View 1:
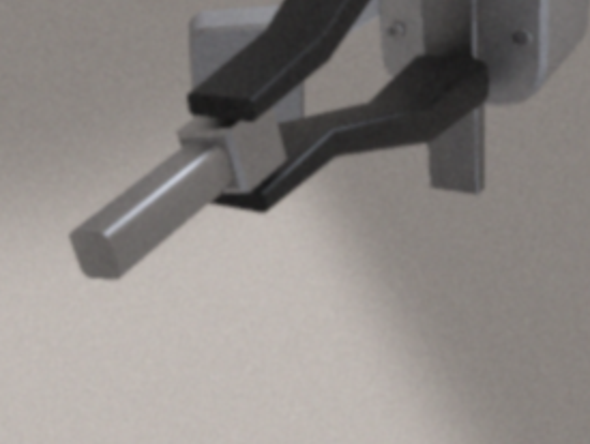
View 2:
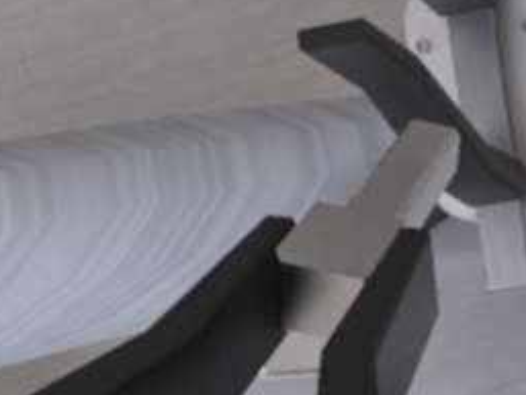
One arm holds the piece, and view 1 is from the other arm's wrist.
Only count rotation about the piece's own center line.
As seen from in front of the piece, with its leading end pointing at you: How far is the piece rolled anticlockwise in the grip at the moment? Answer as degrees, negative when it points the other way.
+9
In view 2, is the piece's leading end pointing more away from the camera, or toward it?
Away
